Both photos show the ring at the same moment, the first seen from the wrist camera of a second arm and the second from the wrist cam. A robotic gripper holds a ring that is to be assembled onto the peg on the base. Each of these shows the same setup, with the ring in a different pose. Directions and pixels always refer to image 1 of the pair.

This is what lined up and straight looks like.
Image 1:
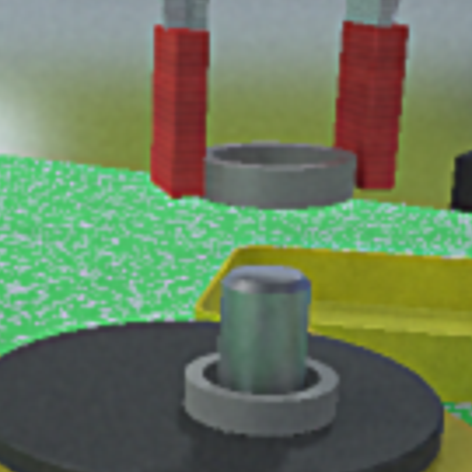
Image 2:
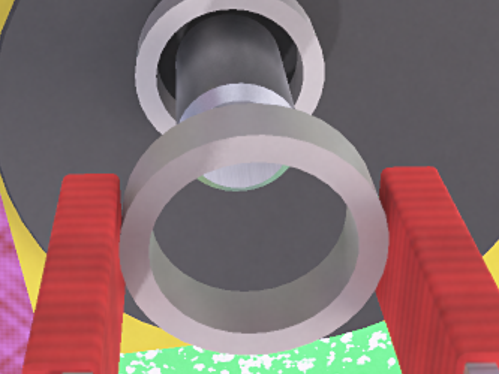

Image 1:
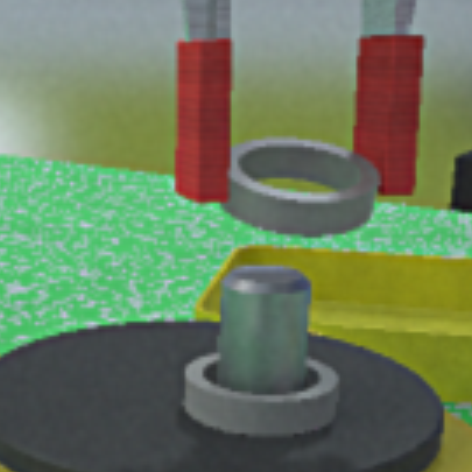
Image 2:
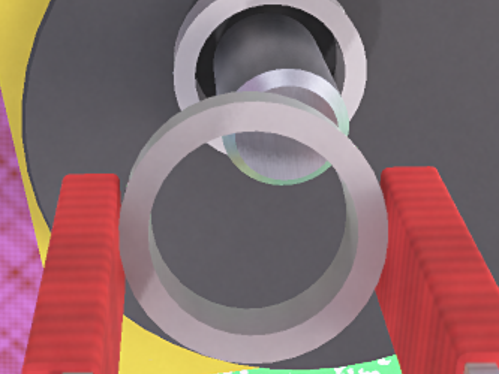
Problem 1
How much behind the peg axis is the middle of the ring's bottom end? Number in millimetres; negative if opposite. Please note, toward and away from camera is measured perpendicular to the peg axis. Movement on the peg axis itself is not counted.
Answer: 7.3
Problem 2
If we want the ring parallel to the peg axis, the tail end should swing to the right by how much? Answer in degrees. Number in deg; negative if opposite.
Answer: -5
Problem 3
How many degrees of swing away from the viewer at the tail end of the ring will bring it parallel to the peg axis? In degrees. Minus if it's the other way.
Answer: 12
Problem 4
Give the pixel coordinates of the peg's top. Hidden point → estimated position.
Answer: (266, 273)
